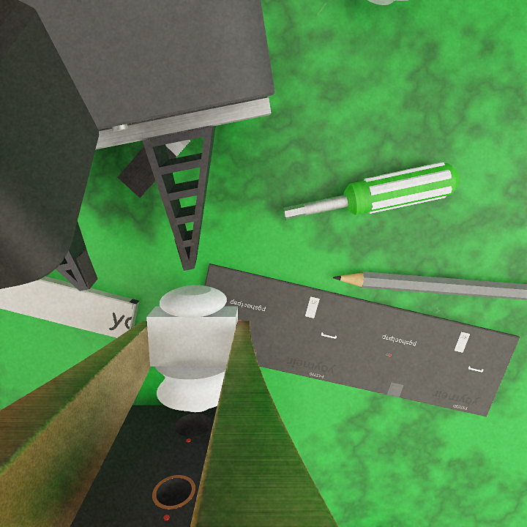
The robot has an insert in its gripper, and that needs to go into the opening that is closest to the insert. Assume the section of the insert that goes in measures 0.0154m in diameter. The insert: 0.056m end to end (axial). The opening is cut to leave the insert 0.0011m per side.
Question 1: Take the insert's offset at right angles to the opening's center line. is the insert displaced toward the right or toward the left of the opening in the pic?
toward the right
